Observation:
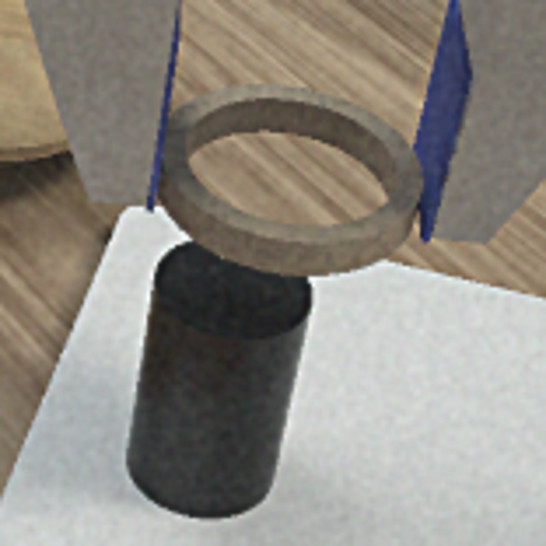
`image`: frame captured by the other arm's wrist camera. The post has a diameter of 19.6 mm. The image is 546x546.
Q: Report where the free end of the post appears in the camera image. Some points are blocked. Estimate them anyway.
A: [233, 286]
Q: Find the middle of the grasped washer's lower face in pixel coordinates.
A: [284, 193]
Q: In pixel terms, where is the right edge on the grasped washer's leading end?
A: [414, 218]
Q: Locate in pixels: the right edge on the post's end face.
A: [313, 301]
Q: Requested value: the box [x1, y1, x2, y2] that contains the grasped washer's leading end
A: [154, 117, 414, 277]
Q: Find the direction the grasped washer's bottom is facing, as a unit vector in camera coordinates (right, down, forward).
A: [-0.12, 0.79, 0.61]
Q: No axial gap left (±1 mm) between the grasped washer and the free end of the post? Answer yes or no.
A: no
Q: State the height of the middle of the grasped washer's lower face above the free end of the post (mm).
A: 13.9
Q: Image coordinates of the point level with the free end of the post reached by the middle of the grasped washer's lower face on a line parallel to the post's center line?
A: [266, 284]
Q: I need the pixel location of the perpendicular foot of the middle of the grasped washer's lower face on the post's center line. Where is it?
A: [251, 195]
